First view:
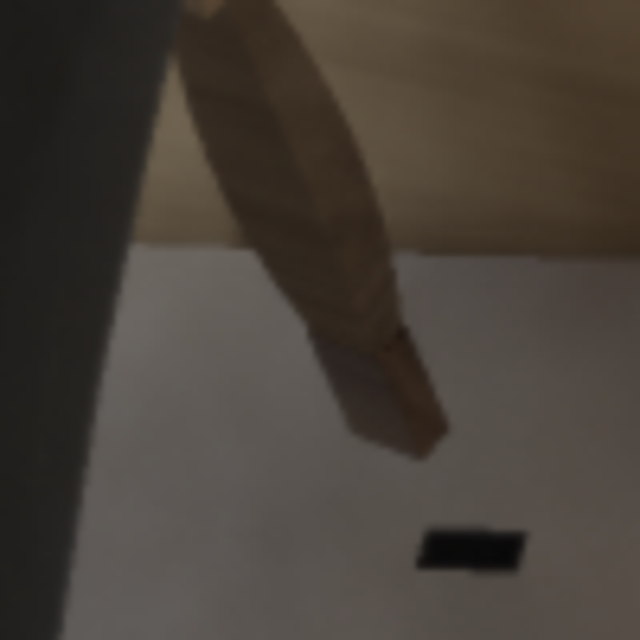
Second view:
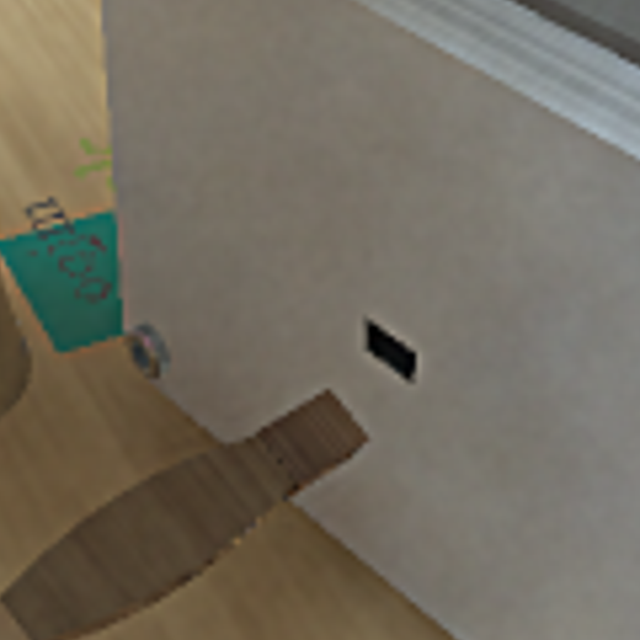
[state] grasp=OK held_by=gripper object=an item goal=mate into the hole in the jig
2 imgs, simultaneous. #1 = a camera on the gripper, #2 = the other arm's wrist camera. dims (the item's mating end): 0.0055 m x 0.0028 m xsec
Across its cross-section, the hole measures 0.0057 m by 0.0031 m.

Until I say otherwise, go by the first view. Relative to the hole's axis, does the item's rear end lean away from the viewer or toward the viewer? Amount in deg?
toward, 3.7 degrees
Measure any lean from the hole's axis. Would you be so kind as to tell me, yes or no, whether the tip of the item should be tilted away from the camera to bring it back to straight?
No
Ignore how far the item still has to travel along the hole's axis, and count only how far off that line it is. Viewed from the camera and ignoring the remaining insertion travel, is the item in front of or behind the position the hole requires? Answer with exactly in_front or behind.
behind
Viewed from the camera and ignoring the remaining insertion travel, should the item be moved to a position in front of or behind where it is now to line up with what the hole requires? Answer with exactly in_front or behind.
in_front
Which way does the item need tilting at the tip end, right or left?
Left
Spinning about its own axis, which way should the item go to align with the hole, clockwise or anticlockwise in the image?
It should go anticlockwise.
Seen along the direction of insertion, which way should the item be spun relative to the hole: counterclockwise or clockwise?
It should be spun counterclockwise.
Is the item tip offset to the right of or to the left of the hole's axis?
left
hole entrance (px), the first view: [471, 549]
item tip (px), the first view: [401, 433]
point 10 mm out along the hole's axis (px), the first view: [446, 425]
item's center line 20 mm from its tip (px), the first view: [296, 187]
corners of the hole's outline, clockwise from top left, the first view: [429, 530], [523, 534], [514, 569], [419, 565]
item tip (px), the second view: [342, 421]
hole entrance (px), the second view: [389, 350]
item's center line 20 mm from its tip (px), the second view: [170, 528]
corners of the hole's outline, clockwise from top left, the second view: [367, 320], [413, 353], [411, 381], [366, 348]
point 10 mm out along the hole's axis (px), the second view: [300, 400]
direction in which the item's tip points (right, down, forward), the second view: [0.70, -0.40, 0.59]
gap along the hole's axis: 8 mm
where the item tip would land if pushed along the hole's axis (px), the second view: [414, 380]
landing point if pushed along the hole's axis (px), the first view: [422, 533]
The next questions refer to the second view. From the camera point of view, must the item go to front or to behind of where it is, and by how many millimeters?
To behind, 1 mm
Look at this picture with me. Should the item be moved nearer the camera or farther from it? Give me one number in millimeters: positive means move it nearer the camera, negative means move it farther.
-1 mm
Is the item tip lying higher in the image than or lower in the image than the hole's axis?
lower
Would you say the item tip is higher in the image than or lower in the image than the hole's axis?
lower
